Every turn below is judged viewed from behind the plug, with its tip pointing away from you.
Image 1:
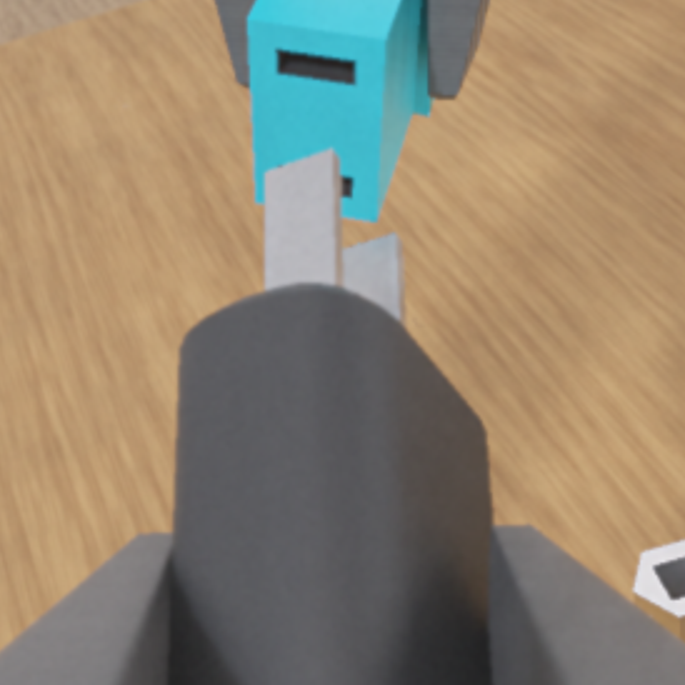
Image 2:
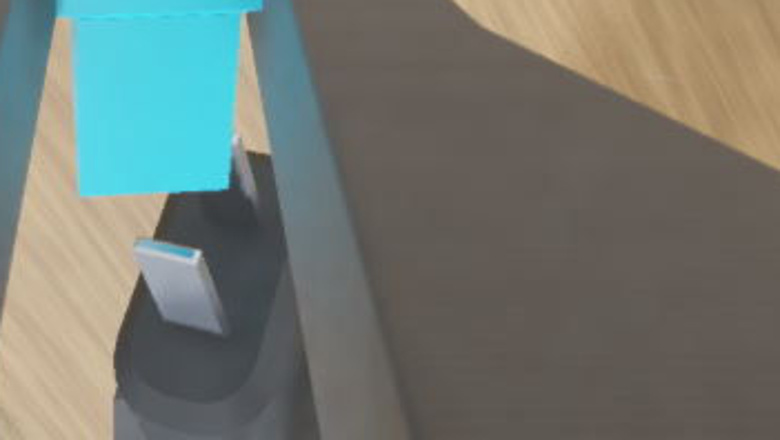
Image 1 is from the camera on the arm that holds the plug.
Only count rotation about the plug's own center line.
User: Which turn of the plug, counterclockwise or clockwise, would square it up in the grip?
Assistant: Clockwise
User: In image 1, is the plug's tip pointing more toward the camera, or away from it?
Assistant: Away
